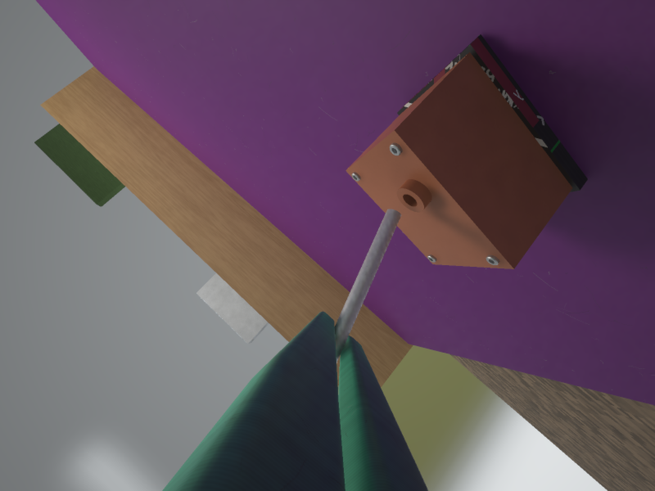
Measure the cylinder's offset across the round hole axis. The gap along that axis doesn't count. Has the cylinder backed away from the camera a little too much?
Yes
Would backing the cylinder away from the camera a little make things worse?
Yes
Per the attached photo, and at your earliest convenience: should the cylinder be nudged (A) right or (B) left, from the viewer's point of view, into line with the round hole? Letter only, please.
A
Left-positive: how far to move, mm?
-2 mm
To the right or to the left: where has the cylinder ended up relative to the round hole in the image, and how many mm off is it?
To the left, 2 mm
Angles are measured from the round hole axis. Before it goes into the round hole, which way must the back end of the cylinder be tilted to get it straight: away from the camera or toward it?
The back end must be tilted 3° toward the camera.
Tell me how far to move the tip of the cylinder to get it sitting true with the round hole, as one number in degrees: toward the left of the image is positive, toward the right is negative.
-17°
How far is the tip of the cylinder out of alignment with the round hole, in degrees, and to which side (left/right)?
17 degrees, left
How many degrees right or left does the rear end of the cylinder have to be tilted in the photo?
17° left.
